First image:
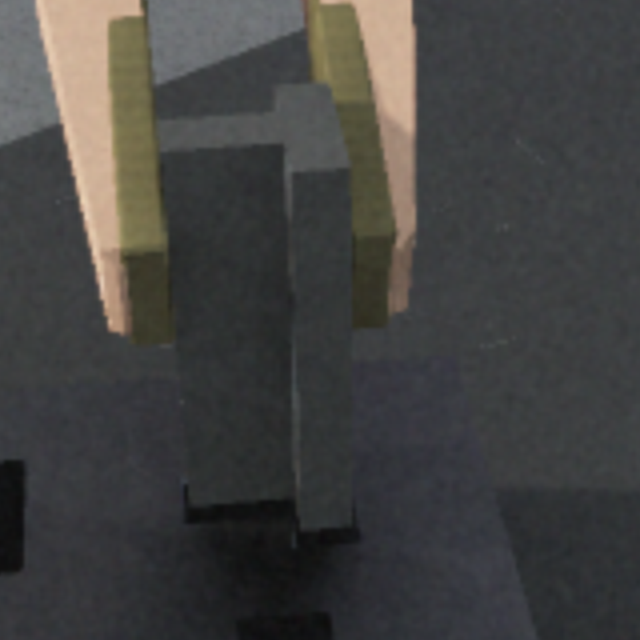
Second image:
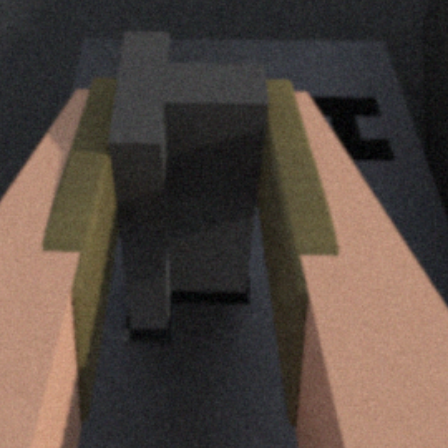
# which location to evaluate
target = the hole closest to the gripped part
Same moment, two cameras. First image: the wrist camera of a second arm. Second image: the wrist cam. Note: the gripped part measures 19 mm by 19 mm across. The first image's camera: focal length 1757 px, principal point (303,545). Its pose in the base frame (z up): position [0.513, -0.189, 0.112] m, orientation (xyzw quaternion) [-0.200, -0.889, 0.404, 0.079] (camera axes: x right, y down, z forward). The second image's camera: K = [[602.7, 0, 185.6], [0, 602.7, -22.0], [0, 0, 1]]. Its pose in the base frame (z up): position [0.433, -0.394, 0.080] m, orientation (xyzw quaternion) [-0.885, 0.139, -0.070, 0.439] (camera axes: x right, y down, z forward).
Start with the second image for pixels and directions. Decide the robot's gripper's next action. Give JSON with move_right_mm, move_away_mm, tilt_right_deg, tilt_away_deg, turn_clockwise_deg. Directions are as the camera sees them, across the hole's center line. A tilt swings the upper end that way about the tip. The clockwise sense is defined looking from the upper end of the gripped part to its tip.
{"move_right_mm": 0.0, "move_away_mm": -0.3, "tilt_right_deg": 0, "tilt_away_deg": 0, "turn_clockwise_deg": 0}
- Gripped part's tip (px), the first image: (265,482)
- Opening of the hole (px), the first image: (265,494)
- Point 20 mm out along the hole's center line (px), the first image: (259,361)
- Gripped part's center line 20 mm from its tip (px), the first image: (259,347)
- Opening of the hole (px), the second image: (189,278)
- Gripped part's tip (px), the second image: (189,271)
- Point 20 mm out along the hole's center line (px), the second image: (190,215)
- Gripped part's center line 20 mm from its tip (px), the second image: (190,206)
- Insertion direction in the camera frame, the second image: [0.00, 0.80, 0.60]
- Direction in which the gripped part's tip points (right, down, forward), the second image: [0.00, 0.80, 0.60]
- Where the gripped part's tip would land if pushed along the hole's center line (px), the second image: (189,276)
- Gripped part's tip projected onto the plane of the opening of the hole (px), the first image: (266,495)
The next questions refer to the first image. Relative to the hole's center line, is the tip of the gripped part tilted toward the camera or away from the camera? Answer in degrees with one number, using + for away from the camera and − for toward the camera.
0
